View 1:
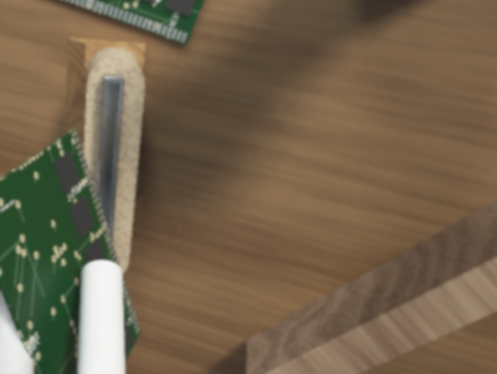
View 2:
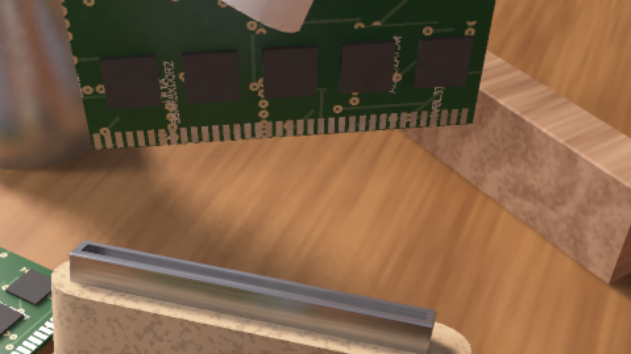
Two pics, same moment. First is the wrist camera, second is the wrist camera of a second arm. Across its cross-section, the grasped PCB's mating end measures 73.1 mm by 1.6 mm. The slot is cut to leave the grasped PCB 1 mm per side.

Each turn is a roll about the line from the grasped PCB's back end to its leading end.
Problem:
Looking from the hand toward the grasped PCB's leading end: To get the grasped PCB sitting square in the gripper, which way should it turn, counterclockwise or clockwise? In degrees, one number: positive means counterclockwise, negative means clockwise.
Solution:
-22
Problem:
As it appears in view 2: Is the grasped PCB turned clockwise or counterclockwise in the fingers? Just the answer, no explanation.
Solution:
counterclockwise
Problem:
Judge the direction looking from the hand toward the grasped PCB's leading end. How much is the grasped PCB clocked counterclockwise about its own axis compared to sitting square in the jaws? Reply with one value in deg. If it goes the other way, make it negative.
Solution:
22
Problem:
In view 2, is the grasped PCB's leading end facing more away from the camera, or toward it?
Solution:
away
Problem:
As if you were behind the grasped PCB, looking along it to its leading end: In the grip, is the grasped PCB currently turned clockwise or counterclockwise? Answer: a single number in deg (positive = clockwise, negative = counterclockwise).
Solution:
-22
